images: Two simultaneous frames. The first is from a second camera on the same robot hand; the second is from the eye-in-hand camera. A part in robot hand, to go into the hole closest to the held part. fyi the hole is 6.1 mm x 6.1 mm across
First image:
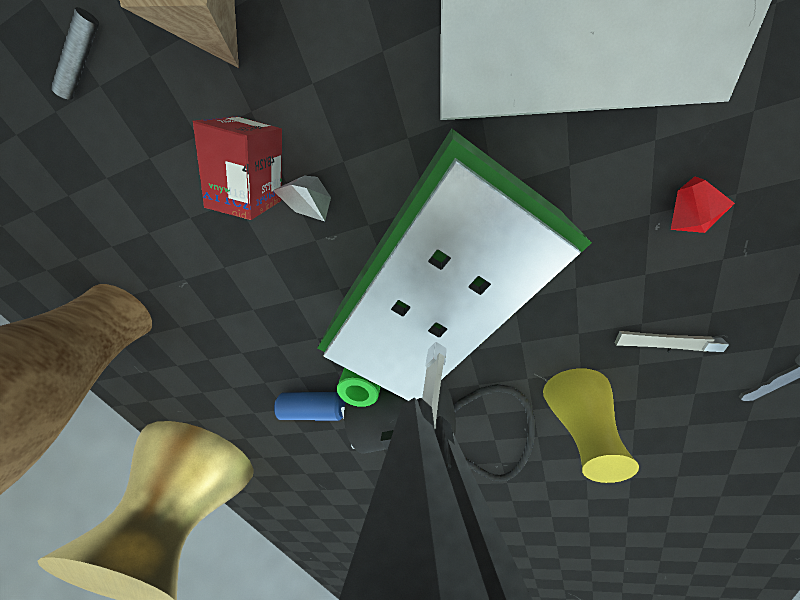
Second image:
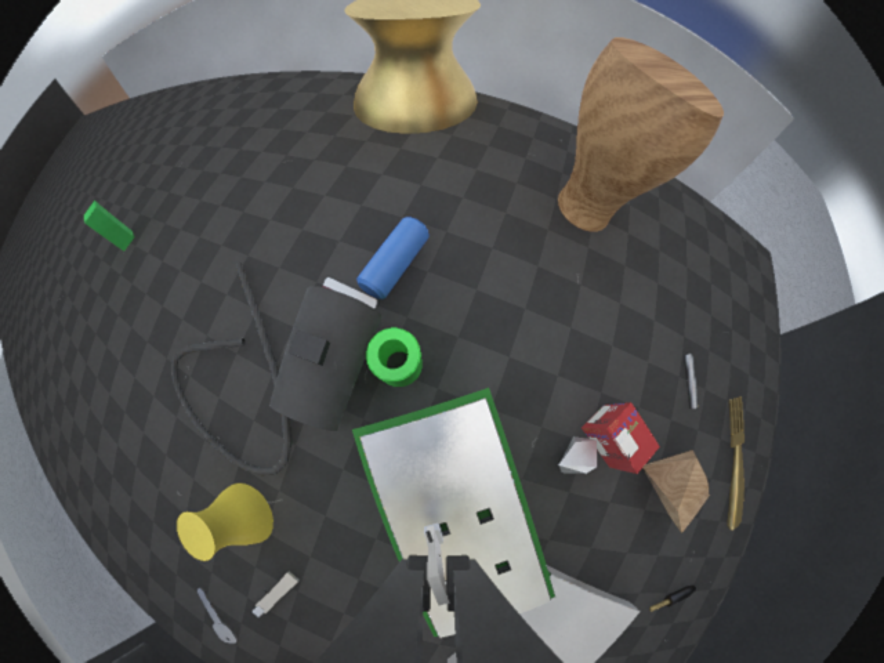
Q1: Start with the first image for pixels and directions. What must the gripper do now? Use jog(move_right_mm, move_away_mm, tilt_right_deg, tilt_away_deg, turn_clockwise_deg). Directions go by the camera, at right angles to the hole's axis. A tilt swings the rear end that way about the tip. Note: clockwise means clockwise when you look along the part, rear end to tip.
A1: jog(-0.2, -4.1, 4, -2, -1)
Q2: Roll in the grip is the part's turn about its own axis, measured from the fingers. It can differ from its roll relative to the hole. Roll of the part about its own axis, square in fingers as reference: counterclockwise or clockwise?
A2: counterclockwise
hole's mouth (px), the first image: (437, 330)
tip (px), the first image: (437, 348)
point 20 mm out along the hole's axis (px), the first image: (436, 363)
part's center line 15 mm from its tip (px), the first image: (433, 376)
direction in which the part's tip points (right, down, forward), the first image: [0.20, -0.57, 0.80]
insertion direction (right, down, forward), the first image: [0.13, -0.54, 0.83]
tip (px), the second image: (433, 531)
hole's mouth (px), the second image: (441, 530)
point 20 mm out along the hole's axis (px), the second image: (443, 549)
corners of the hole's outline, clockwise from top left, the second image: (431, 526), (446, 521), (450, 534), (436, 538)
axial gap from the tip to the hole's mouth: 7.1 mm
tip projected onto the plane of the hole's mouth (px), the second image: (433, 525)
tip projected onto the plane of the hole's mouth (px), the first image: (437, 337)
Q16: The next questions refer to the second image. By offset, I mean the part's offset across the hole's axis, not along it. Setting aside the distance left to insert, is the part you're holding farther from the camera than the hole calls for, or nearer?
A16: Nearer
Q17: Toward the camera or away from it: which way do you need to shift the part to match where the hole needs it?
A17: Away
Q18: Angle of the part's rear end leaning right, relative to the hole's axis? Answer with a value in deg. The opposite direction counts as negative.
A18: 1
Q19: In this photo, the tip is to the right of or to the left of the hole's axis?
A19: left
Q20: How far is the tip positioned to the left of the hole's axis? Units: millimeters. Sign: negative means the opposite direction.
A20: 3.2
